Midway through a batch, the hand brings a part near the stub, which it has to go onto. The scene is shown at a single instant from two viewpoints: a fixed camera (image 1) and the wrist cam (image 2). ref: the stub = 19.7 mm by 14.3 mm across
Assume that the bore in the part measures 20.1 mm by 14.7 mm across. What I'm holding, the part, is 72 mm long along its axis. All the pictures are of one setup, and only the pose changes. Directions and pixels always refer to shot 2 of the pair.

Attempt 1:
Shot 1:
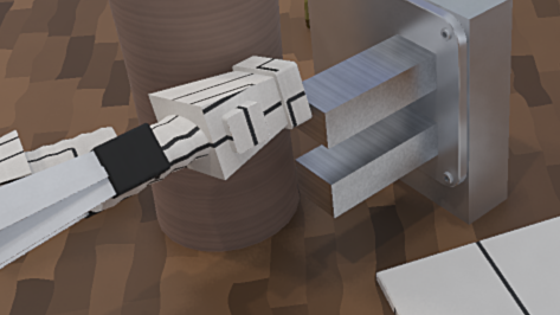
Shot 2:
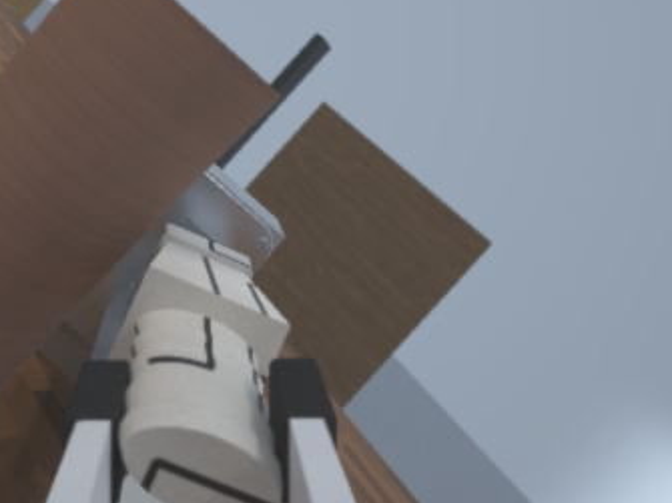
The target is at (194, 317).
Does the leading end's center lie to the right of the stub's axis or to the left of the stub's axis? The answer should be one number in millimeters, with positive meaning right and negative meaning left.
-0.7
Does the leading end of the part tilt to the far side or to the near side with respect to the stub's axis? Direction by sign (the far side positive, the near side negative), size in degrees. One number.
-1
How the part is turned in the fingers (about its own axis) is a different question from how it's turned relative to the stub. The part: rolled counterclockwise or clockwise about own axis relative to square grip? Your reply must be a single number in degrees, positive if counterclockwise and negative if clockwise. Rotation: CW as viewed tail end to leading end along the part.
-25
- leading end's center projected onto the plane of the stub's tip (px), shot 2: (193, 269)
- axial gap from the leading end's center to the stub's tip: 2.3 mm

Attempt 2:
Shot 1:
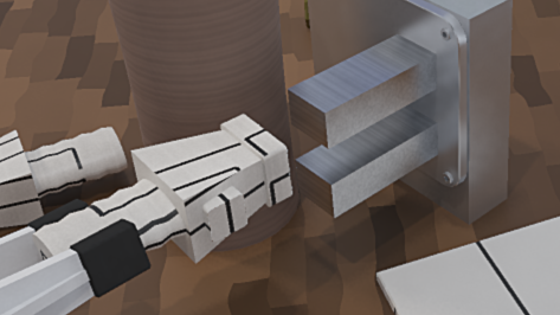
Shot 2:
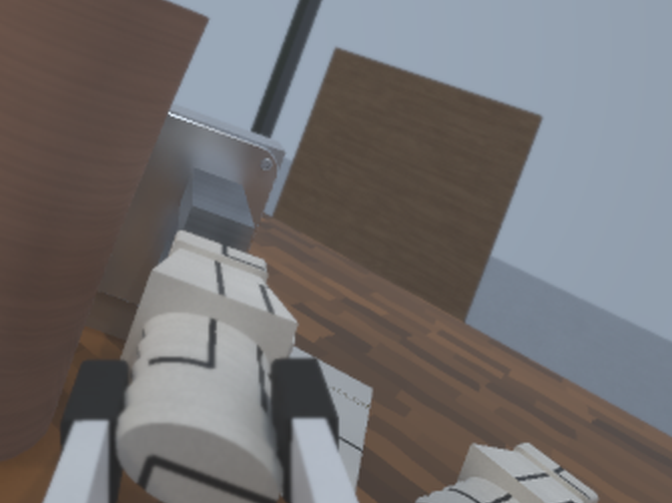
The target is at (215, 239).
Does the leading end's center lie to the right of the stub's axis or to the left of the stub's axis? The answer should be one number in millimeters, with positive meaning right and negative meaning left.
-2.0
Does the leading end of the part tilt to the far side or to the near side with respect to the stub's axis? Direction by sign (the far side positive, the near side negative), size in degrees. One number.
1
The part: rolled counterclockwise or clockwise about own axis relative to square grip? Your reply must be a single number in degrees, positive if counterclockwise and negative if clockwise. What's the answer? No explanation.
-20
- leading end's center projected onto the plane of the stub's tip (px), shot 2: (209, 255)
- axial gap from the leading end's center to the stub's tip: 16.8 mm

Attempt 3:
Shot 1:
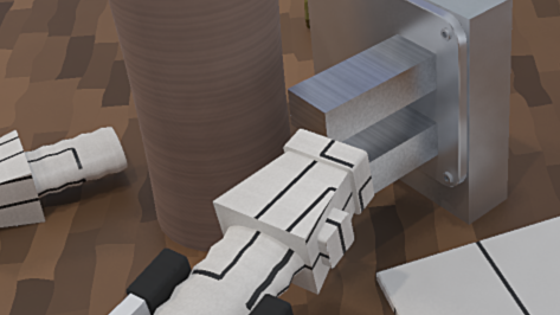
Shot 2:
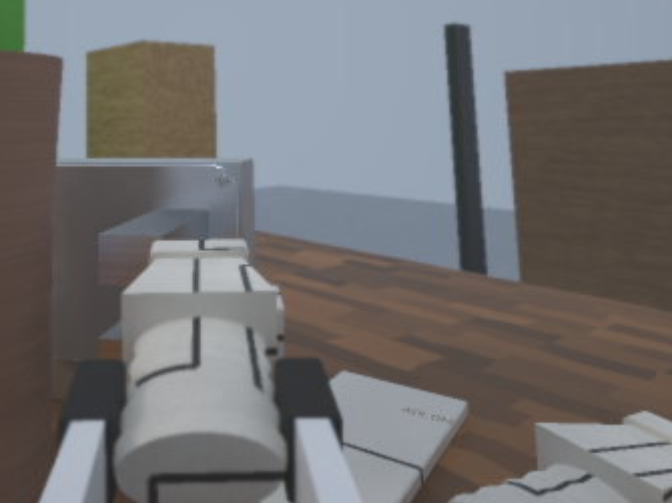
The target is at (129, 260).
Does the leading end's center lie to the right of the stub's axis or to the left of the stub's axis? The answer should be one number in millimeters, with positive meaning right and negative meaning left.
23.1
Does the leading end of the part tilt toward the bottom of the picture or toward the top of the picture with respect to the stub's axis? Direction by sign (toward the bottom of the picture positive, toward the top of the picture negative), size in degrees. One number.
-8
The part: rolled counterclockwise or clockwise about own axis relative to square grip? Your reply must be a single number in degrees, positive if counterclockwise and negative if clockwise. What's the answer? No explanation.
1
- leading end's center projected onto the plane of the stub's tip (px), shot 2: (206, 270)
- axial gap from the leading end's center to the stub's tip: 6.7 mm

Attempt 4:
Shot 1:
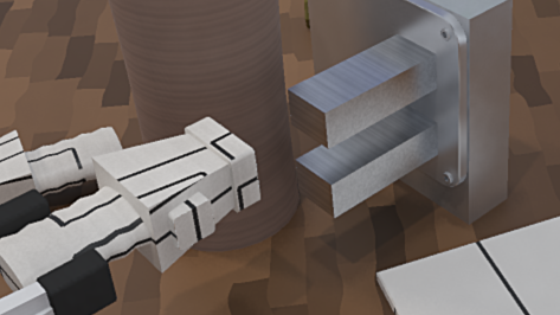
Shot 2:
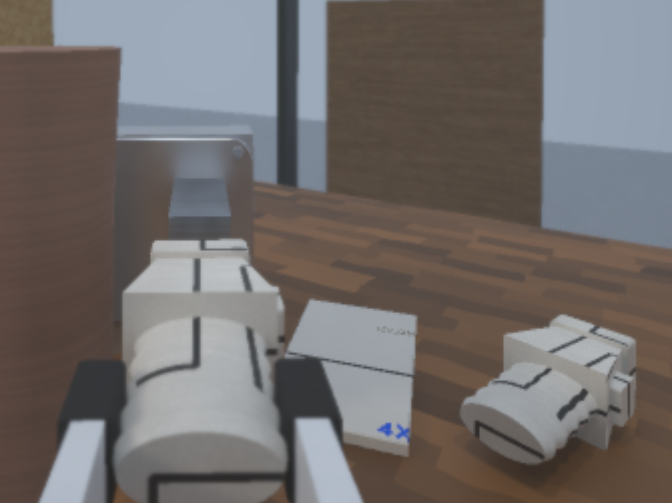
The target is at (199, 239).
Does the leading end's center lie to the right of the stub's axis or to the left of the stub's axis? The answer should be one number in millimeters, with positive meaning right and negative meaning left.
0.0
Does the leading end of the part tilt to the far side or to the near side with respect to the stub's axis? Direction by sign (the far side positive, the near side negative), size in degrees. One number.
0
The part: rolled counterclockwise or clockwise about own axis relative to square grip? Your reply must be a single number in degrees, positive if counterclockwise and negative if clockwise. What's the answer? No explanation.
0
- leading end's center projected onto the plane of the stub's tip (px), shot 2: (199, 239)
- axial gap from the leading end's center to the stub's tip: 28.9 mm

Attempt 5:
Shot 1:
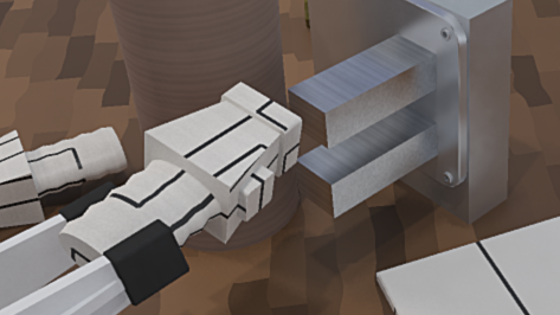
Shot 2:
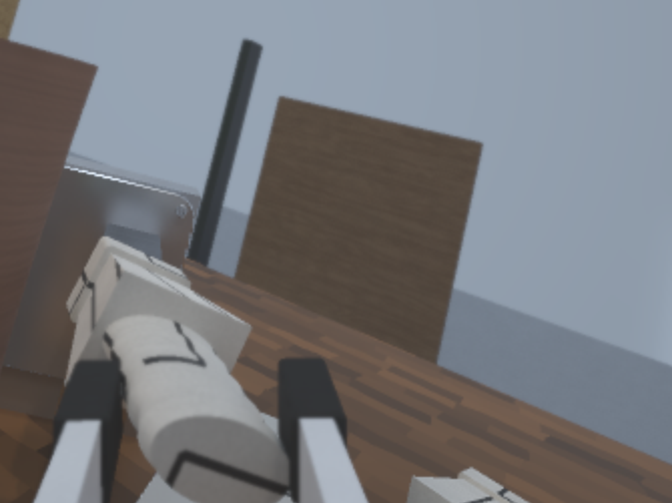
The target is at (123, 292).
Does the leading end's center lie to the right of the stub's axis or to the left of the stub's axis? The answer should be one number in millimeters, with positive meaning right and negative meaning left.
0.5
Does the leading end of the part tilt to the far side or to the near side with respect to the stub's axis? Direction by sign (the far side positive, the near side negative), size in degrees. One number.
-2
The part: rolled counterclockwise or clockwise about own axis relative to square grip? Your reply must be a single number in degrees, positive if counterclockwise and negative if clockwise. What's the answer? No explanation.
-29
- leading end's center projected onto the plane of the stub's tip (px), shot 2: (127, 271)
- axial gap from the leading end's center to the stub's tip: 14.8 mm

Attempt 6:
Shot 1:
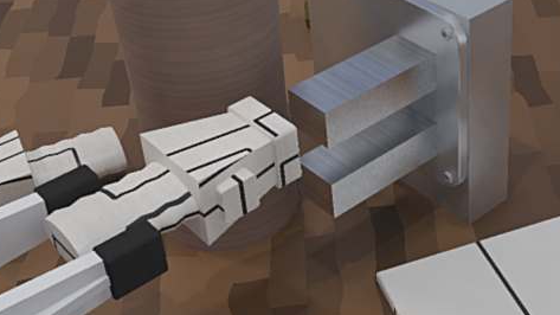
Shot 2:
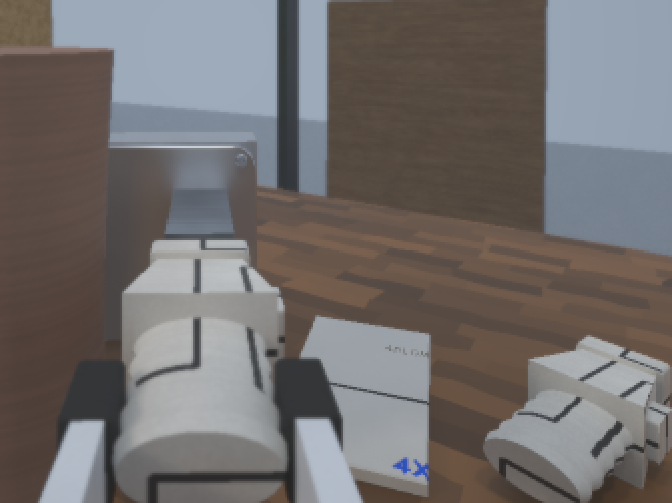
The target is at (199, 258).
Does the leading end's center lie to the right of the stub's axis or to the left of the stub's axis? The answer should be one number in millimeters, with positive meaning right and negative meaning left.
0.0
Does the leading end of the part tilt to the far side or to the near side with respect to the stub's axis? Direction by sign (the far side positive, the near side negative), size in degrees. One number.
0
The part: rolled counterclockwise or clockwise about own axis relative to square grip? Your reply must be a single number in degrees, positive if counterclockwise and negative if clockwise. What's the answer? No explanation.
0
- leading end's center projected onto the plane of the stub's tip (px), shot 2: (199, 258)
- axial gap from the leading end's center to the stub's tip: 13.1 mm
